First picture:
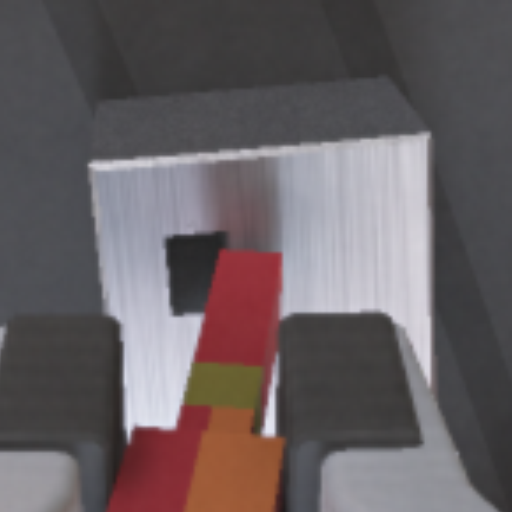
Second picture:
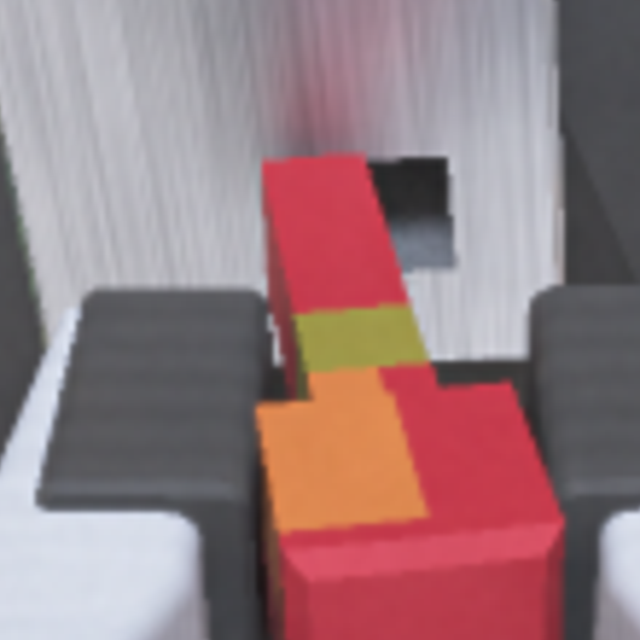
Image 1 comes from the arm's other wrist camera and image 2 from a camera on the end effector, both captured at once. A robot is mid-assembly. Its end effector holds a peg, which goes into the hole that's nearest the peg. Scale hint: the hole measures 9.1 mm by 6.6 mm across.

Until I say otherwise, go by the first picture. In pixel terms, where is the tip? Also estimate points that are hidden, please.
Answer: (251, 285)

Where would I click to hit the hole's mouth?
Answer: (198, 274)

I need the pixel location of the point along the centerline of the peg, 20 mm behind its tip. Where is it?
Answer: (227, 404)

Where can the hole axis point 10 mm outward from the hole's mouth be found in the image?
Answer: (202, 313)

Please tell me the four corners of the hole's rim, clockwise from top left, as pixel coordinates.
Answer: (163, 236), (227, 230), (232, 311), (171, 316)

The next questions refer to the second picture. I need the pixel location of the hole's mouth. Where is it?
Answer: (400, 216)

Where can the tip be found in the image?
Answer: (313, 217)

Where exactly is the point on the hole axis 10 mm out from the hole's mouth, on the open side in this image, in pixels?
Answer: (395, 317)

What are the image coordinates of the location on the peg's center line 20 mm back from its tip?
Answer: (355, 380)

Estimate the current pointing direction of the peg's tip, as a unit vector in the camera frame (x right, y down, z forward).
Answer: [-0.13, -0.31, 0.94]

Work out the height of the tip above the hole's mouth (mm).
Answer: 1.4

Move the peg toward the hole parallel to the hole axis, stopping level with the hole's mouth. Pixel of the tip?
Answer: (314, 204)

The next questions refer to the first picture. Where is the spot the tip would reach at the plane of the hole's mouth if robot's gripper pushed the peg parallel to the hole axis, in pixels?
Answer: (250, 280)

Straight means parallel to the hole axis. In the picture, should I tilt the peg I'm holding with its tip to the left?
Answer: Yes

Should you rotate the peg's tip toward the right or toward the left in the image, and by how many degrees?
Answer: Toward the left, 12°

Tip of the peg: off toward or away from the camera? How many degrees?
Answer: Toward, 9°

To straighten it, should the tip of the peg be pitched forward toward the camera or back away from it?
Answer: The tip should be pitched back away from the camera.

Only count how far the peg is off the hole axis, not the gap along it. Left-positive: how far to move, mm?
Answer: 5.3 mm

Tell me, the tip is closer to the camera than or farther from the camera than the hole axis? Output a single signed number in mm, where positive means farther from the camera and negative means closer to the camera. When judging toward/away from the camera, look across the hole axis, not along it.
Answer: 1.6

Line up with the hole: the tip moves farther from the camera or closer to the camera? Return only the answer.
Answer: closer

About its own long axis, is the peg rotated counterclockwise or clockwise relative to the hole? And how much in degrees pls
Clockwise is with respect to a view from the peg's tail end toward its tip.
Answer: 4° clockwise
